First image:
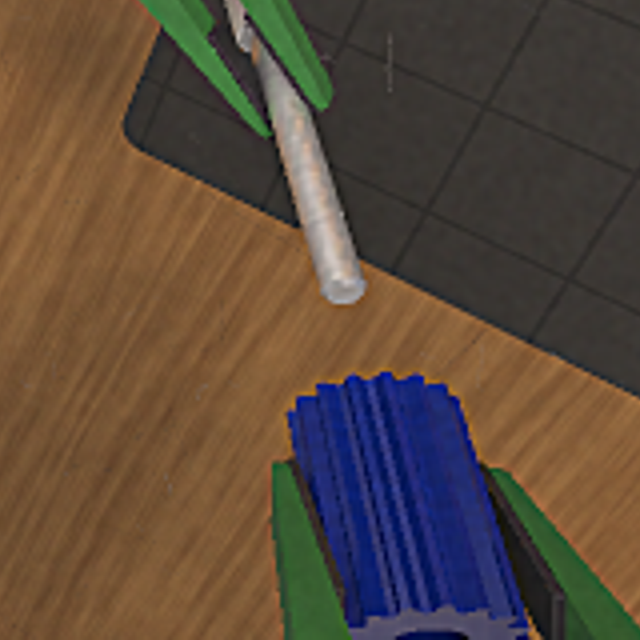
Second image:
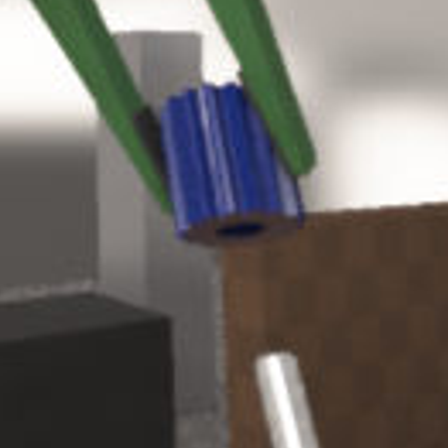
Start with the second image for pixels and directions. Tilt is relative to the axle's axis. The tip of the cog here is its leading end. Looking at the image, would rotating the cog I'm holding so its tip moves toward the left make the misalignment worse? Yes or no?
Yes
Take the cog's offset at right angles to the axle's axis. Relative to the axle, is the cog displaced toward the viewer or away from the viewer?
Toward the viewer
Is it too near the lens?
Yes
